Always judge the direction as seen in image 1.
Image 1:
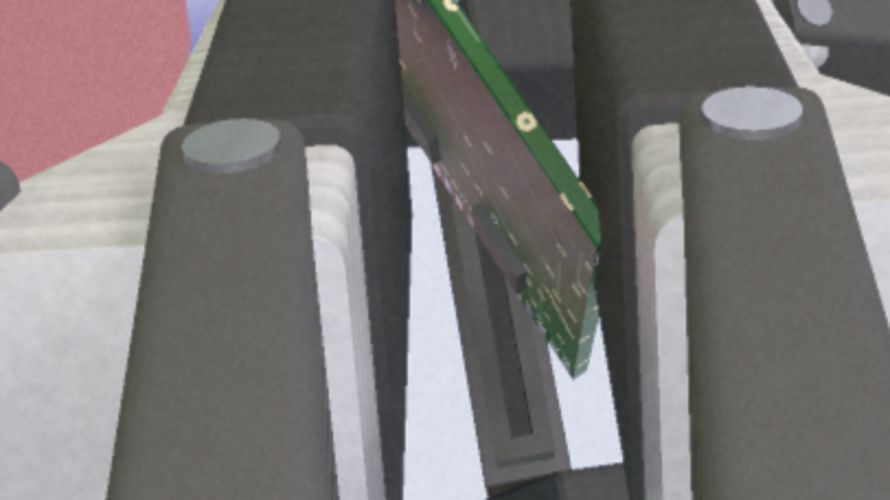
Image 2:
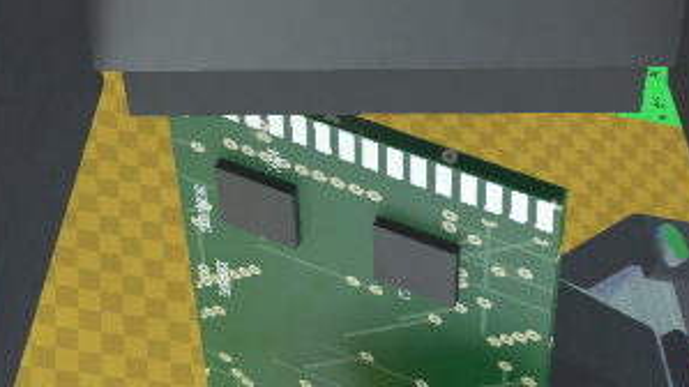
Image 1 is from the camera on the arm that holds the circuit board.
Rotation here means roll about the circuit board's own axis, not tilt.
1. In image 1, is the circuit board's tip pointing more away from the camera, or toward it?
away
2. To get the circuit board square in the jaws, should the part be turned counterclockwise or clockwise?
clockwise
